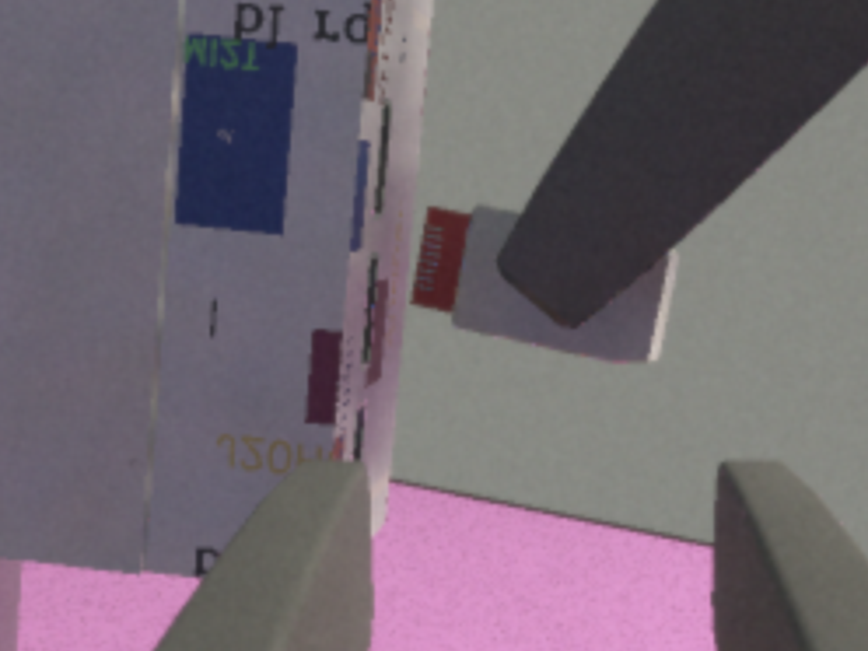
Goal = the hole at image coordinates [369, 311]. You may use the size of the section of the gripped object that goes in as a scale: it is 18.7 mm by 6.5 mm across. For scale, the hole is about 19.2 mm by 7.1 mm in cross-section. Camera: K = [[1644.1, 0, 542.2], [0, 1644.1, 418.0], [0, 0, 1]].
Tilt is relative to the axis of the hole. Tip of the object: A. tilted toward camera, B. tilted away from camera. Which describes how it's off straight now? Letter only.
B
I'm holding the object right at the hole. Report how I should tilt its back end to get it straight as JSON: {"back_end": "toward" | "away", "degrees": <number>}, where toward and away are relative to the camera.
{"back_end": "away", "degrees": 9}
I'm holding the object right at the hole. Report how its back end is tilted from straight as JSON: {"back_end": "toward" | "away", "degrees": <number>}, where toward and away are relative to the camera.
{"back_end": "toward", "degrees": 9}
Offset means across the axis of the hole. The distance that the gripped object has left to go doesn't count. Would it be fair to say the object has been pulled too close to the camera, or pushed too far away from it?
pushed
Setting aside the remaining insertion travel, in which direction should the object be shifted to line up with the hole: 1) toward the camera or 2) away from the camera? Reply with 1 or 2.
1
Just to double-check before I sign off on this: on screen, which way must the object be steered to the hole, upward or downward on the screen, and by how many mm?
Downward, 11.3 mm
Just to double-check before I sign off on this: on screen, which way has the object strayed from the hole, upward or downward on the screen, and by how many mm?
Upward, 11.3 mm
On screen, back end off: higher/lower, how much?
Lower, 6°
